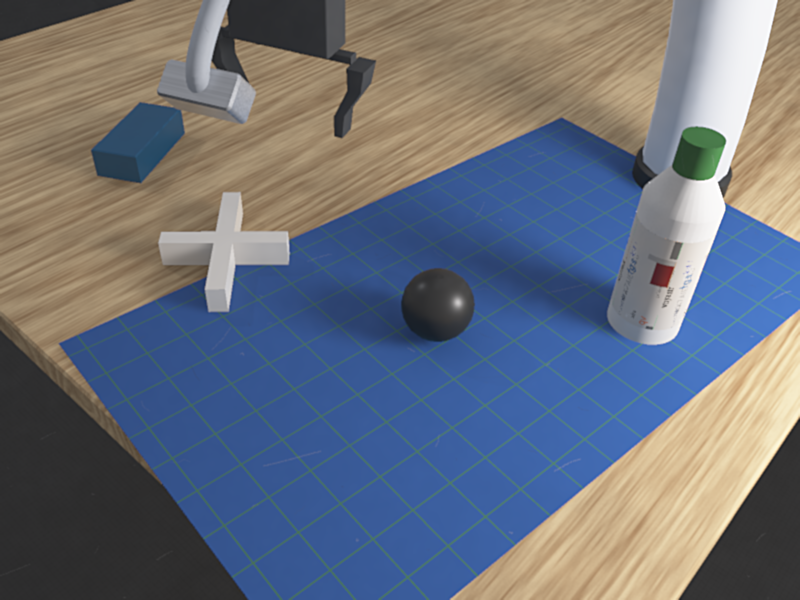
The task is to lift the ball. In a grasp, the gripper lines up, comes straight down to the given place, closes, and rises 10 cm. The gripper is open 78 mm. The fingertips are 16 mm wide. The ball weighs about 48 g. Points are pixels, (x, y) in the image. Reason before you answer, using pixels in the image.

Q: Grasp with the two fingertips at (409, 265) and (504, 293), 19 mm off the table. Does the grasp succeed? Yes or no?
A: Way in: clear.
Between the pads: nothing. They close 7 mm to the side of it.
Answer: No
